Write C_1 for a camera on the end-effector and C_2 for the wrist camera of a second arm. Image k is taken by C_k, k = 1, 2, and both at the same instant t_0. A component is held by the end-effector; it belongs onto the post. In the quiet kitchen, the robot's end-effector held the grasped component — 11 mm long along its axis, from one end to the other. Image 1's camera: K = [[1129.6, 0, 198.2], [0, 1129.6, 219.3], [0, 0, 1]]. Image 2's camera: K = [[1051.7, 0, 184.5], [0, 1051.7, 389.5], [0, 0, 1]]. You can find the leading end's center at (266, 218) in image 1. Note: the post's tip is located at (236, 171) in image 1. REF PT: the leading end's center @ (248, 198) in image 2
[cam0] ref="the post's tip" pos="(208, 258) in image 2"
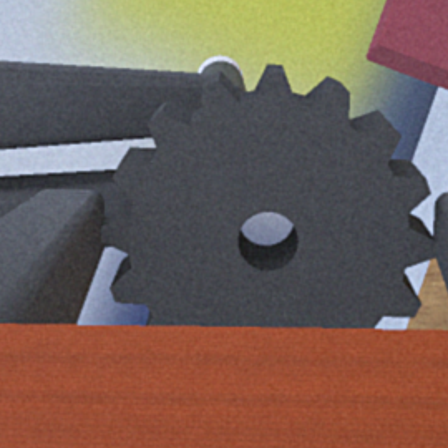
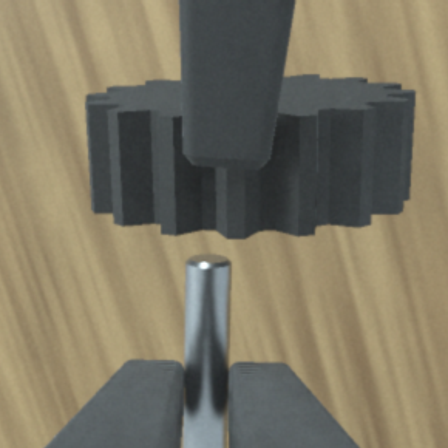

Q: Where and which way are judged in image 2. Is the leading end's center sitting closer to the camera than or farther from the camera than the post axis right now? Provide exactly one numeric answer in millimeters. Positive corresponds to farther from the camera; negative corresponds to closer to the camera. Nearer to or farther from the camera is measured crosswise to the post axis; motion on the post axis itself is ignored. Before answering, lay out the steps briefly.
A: Image 2: leading end at (248, 198), post at (208, 258)
Image 1: leading end at (266, 218), post at (236, 171)
Let g be the gap along the axis, d the offset away from image 2's camera, and s the offset to the right in image 2
s ≈ 4.2 mm
In image 2 it looks 6.7 mm out along the axis: 0.97 g + 0.23 d = 6.7
In image 1 it looks 2.4 mm across the axis (right is positive): 0.99 d - 0.14 s = 2.4
Solving: g = 6.2 mm, d = 3.0 mm
Answer: 3.0
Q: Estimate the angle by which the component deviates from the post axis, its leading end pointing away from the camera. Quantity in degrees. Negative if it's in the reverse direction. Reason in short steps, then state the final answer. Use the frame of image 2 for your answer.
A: Leading end at (248, 198)
10 mm back along its center line: (248, 106)
If it were straight, that would be at (251, 105)
The difference has a component of 0.4 px closer to the camera
At about 0.91 px/mm, that's 0.4 / 0.91 = 0.4 mm
Its back end leans asin(0.4 / 10) = 2° that way, so its leading end points farther from the camera
Answer: 2
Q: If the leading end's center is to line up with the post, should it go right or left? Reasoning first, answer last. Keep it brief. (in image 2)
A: Leading end at (248, 198), post at (208, 258)
Gap along the axis ≈ 6.2 mm
Pushed straight on, it lands at (246, 252)
Its miss has a component of 37.9 px right
Scale that way ≈ 8.92 px/mm
Offset = 37.9 / 8.92 = 4.2 mm
Answer: Left
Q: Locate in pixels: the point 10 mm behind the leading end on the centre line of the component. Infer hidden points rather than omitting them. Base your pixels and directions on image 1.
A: (267, 238)
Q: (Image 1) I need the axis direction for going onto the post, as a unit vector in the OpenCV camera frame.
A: [0.00, -0.25, 0.97]
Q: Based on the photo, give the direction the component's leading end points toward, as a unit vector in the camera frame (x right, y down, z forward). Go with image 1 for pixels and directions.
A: [0.04, -0.22, 0.97]
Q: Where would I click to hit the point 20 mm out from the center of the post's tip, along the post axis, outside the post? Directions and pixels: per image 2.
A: (212, 70)
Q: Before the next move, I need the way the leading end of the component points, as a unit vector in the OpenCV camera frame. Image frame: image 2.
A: [0.03, 0.92, 0.39]
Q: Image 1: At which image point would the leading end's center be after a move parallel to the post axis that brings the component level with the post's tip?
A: (262, 205)
